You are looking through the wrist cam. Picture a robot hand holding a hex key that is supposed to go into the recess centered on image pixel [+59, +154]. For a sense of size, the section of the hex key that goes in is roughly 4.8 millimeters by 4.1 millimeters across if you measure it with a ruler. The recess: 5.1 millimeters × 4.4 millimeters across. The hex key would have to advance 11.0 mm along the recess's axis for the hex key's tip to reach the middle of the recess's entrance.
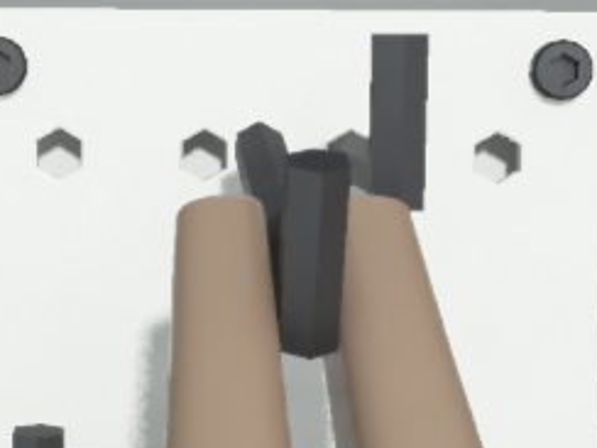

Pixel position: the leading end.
(258, 144)

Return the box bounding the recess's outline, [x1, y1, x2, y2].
[36, 129, 82, 178]

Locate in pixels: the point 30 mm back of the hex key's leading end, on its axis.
(302, 295)

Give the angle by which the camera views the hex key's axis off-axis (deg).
22°

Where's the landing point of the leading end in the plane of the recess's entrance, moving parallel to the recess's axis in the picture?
(249, 137)

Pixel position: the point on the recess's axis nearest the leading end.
(52, 162)

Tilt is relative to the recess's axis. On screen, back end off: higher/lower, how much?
Lower, 18°

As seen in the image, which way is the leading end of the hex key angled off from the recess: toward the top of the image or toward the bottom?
top

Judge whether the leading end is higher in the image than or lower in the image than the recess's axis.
higher

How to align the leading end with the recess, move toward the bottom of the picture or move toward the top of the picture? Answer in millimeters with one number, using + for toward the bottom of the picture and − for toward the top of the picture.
2

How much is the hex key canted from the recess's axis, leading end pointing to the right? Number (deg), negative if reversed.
-2

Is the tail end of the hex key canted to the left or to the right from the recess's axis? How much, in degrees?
right, 2°
